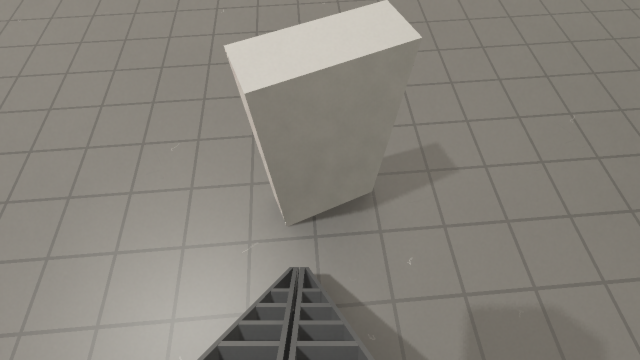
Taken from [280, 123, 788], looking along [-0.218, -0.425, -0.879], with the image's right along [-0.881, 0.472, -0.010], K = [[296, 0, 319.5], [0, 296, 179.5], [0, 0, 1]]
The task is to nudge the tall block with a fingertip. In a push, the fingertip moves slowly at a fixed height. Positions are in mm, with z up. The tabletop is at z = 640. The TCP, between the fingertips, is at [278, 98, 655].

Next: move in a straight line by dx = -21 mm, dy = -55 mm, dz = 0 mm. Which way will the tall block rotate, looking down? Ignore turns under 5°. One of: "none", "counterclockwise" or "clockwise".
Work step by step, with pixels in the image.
The push goes from [299, 280] to [289, 165].
In the image, it goes mostly up.
The center of mass is at [323, 143]. Projected to the push's height, it's at [323, 180].
The push's line passes left of the center of mass.
Pushing up, left of the center of mass, turns it clockwise.
Answer: clockwise

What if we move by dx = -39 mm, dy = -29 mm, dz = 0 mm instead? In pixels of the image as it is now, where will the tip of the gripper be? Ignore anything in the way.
[344, 188]

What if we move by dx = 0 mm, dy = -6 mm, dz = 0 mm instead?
[293, 268]

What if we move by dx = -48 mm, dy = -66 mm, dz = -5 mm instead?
[324, 136]
